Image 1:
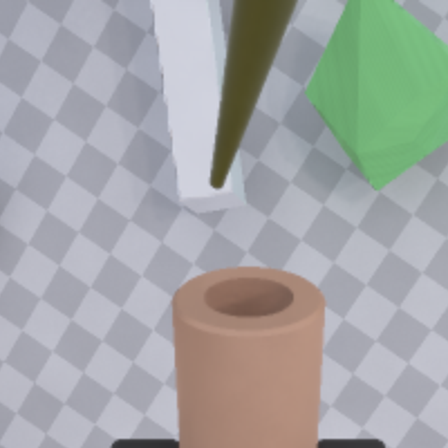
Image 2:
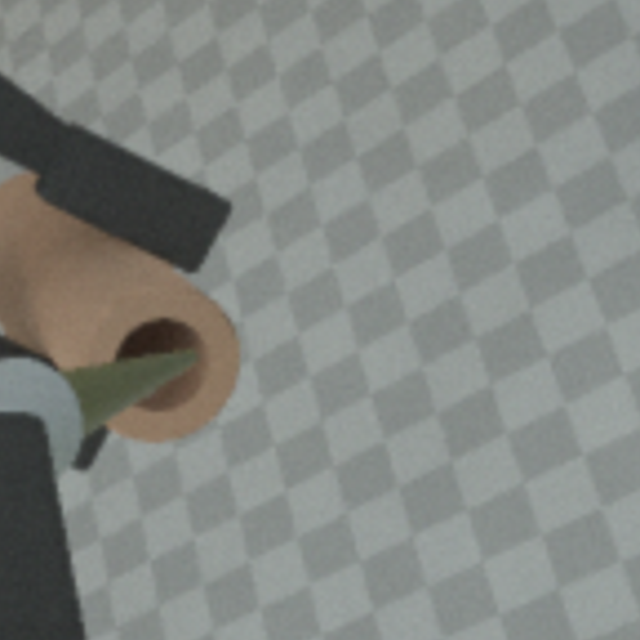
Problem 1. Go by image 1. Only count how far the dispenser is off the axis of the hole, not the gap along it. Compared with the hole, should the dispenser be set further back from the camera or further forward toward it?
Further back
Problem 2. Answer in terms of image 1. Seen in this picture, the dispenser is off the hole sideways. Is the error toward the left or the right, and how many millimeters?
Toward the left, 2.6 mm
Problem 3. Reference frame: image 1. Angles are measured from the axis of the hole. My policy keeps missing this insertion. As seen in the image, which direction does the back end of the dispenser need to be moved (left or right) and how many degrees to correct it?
Left, 11.3 degrees
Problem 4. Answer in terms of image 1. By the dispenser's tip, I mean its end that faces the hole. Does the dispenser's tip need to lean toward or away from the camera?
It needs to lean toward the camera.
